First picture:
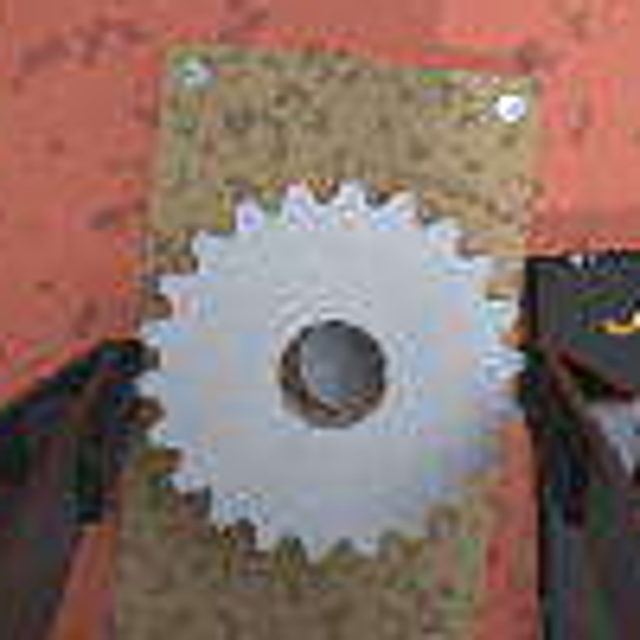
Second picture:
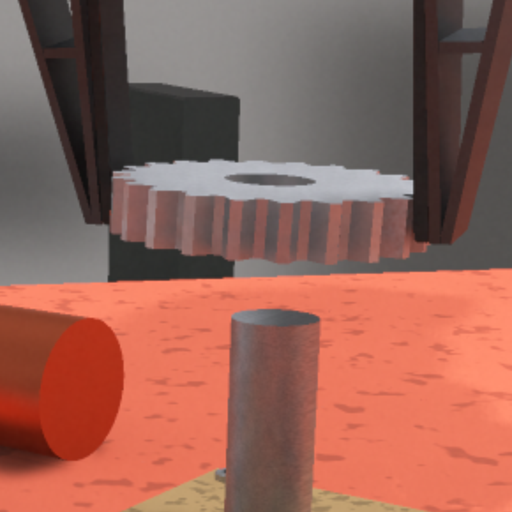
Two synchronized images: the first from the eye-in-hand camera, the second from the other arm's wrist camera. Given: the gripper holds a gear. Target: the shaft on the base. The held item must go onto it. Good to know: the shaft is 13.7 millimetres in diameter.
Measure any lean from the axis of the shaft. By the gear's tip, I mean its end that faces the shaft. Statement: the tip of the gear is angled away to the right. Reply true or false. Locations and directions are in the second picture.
false
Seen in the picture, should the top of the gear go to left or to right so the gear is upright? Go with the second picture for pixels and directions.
left
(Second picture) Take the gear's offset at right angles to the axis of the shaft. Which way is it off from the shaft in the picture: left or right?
Left
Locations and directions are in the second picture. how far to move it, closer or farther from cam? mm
closer, 3 mm
